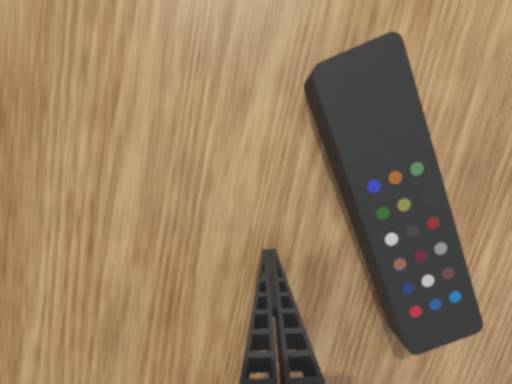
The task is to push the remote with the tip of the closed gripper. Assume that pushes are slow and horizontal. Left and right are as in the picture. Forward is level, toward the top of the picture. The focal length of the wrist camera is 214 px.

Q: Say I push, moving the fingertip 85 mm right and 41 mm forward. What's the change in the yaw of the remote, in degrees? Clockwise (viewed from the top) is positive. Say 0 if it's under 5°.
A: 16
